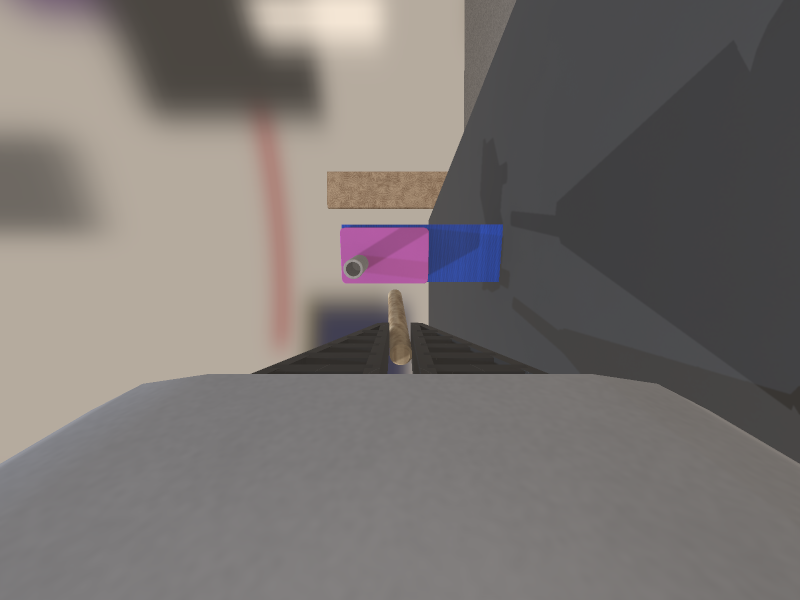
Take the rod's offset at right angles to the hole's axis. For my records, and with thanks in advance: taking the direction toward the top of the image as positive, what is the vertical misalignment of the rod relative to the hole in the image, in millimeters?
-16.0 mm

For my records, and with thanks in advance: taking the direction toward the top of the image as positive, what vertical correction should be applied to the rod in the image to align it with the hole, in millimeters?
+16.0 mm

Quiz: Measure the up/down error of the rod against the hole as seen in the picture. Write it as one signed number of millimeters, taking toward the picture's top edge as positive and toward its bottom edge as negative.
-16.0 mm

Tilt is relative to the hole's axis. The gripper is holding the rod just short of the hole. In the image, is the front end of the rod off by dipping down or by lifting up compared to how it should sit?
up

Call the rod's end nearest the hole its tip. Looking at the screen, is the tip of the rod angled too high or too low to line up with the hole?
Too high

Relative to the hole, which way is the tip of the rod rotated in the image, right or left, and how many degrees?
Left, 3 degrees

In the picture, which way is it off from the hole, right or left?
right

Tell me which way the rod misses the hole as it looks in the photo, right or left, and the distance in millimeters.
Right, 25.7 millimeters

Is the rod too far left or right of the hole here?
right
